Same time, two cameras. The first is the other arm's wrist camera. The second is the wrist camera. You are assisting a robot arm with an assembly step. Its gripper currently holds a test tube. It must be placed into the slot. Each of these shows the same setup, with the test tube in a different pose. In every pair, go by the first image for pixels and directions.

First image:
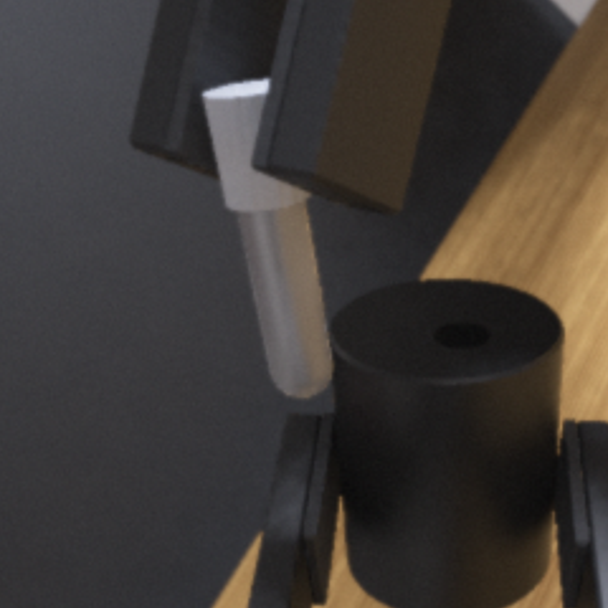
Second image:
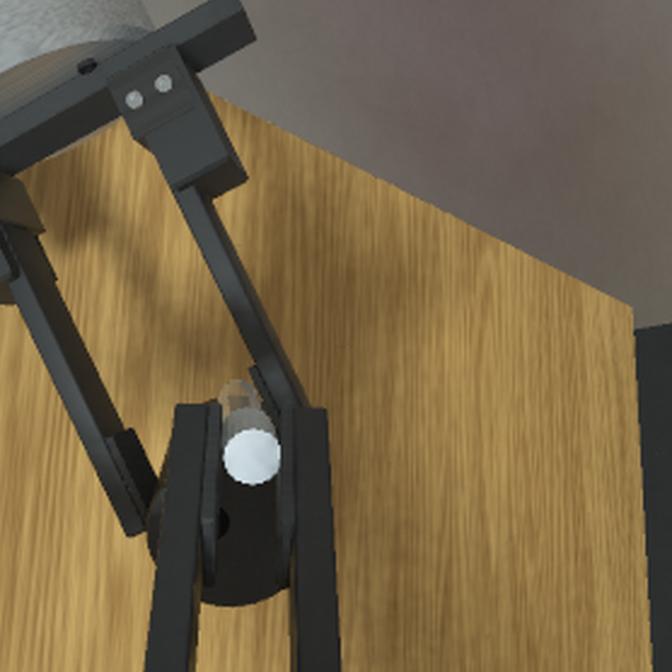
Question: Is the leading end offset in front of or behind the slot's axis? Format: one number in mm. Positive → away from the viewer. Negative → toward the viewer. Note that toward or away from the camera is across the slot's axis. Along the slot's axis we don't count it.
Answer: -23.6
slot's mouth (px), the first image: (462, 335)

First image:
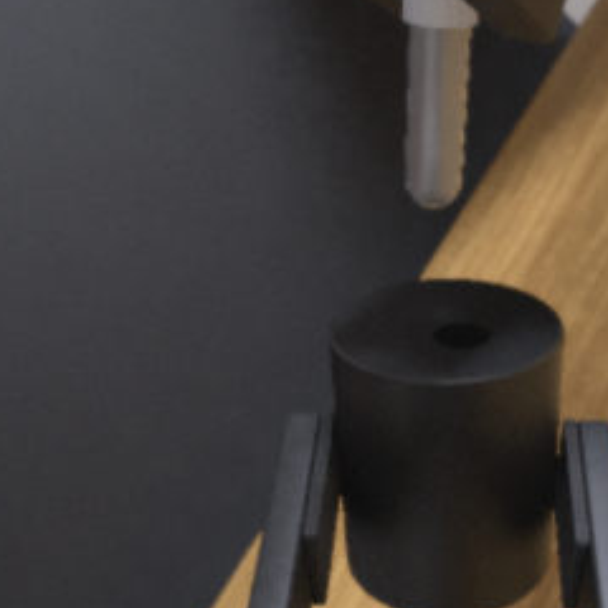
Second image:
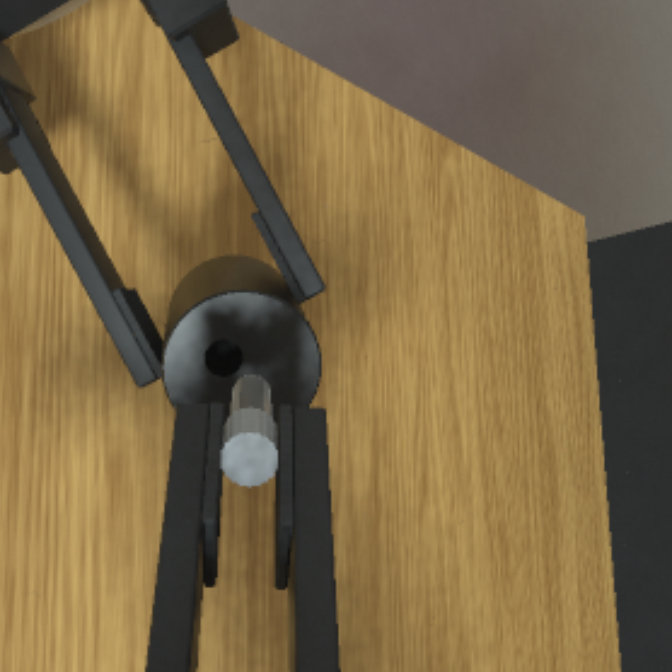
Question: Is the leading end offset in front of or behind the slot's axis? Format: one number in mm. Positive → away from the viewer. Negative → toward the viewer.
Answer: 3.2
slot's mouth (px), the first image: (462, 335)

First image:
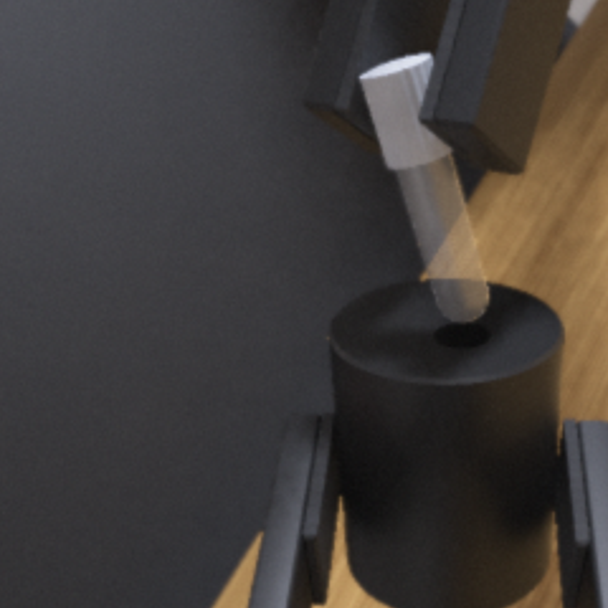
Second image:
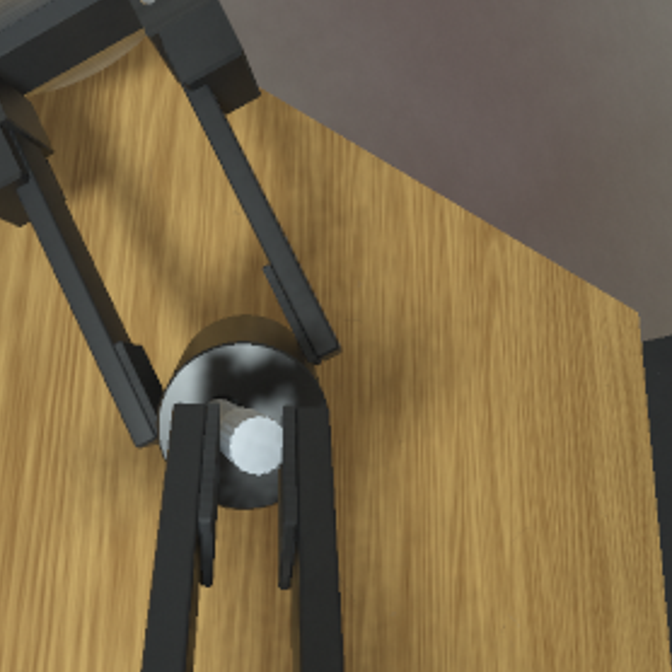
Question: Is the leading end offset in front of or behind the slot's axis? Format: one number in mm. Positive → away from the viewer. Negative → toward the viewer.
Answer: -1.4
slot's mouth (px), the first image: (462, 335)

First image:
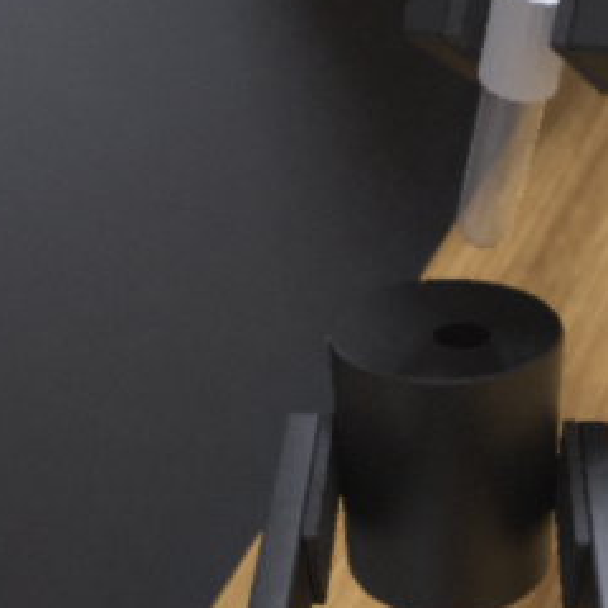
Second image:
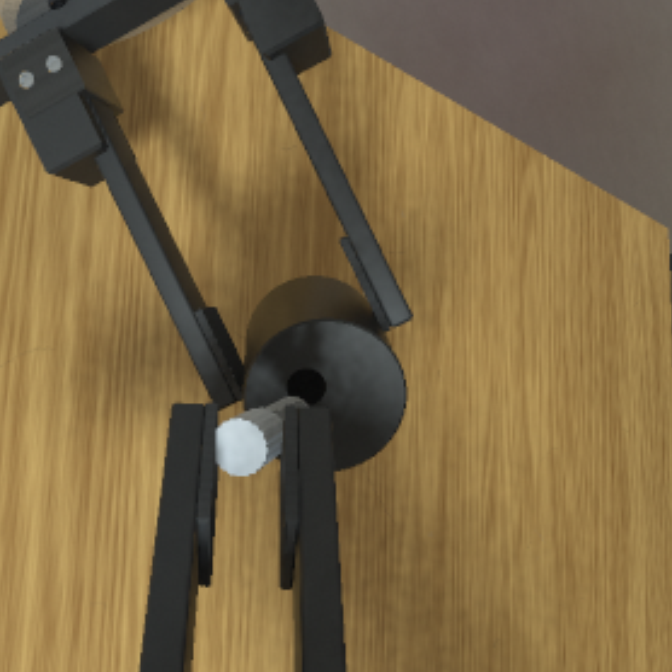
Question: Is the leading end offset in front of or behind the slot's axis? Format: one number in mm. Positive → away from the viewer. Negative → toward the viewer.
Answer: -1.3
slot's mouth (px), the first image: (462, 335)

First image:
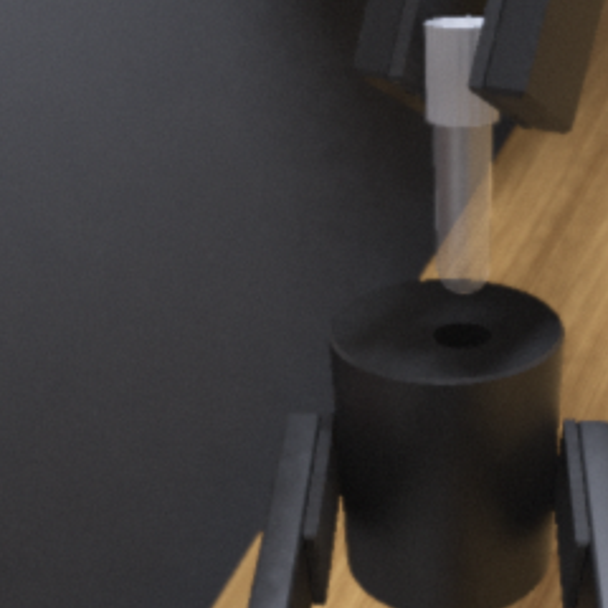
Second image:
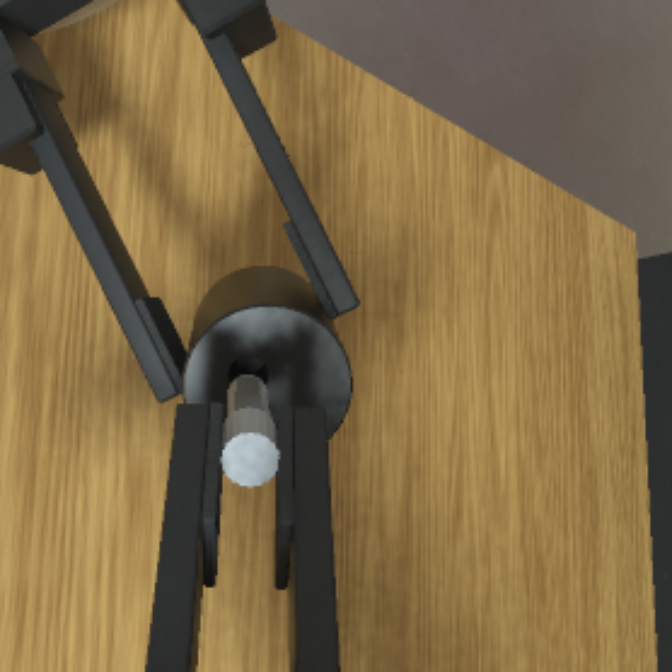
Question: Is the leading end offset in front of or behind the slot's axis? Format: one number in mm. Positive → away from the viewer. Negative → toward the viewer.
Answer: 0.1
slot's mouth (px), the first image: (462, 335)
